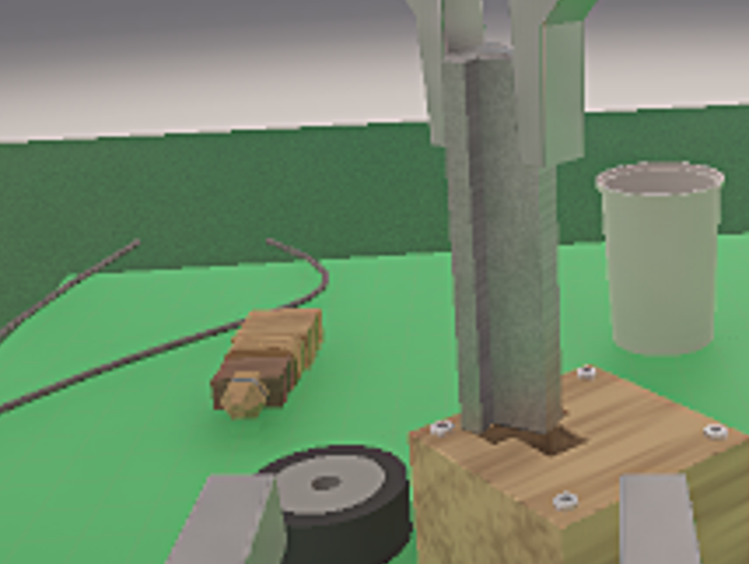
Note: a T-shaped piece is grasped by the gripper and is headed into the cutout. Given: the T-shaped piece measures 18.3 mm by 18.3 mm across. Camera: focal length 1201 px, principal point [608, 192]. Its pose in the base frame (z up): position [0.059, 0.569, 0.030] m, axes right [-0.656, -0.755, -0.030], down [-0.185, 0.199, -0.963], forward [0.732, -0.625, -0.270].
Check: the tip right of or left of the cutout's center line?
Left
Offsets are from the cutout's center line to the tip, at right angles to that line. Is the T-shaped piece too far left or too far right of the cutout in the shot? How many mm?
Left, 4.7 mm
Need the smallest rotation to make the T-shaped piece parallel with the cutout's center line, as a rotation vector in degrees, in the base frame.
[0, 1, 0]
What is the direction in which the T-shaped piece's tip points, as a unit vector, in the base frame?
[0.02, 0.00, -1.00]
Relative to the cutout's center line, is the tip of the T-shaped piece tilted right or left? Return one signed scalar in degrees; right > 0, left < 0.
-1
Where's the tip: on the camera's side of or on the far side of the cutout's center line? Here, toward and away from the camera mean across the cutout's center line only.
Far side
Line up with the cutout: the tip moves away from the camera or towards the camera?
Towards
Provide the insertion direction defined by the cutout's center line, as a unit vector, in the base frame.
[0.00, 0.00, -1.00]
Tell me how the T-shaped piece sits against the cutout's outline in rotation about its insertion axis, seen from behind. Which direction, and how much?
Counterclockwise, 25 degrees
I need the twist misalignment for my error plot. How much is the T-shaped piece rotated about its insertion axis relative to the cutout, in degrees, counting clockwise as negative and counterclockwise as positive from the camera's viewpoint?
25°
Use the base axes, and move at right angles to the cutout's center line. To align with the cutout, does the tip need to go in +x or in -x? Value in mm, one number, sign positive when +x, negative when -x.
-6.3
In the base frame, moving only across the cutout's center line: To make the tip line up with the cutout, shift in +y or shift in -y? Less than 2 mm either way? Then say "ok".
ok
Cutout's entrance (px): [540, 432]
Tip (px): [518, 423]
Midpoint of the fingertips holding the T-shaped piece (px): [505, 150]
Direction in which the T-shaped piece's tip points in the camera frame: [0.01, 0.96, 0.29]
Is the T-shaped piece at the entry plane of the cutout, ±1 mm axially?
Yes
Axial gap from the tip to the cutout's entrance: 0.3 mm
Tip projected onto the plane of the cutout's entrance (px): [518, 424]
